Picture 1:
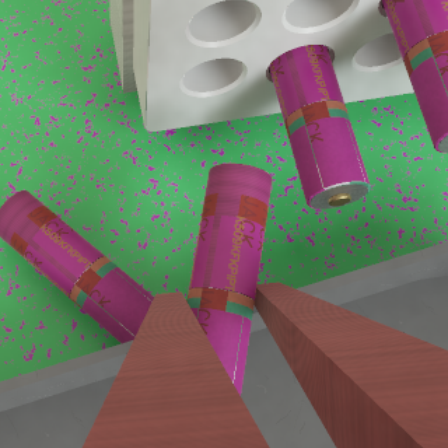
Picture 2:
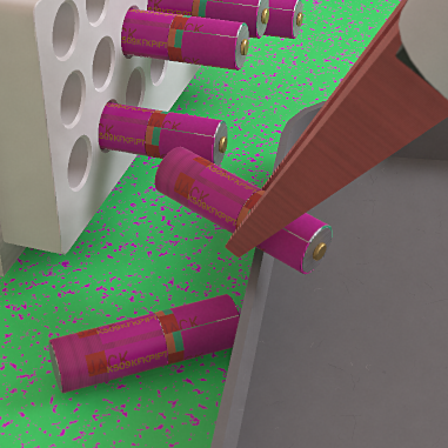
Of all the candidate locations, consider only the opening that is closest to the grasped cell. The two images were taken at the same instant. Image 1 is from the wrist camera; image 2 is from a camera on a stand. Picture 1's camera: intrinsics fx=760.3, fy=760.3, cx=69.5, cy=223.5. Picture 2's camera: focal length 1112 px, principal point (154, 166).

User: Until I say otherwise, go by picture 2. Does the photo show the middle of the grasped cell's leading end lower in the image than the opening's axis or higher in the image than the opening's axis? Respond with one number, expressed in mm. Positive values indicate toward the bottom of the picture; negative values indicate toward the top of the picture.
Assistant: -2.8

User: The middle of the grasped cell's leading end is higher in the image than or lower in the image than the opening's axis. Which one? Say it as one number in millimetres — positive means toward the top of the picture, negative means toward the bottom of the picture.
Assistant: +2.8

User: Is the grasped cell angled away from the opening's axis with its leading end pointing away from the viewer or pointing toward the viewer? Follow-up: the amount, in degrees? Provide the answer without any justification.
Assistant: 13° away

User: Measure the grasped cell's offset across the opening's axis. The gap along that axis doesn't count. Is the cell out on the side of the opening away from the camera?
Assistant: No
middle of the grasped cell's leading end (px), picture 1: (240, 174)
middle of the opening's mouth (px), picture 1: (213, 78)
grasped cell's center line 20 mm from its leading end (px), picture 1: (227, 258)
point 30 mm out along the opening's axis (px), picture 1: (239, 187)
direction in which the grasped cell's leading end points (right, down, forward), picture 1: [0.20, -0.94, 0.26]
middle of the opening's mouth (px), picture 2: (80, 163)
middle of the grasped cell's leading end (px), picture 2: (170, 169)
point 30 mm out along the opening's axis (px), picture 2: (176, 180)
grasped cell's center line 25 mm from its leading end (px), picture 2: (240, 208)
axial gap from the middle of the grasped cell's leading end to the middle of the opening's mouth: 28.2 mm
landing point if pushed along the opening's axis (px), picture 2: (79, 153)
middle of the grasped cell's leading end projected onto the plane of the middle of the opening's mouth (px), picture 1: (215, 70)

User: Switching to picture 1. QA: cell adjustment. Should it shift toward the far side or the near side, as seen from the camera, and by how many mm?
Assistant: Far side, 3.2 mm

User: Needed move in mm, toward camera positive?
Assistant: -3.2 mm
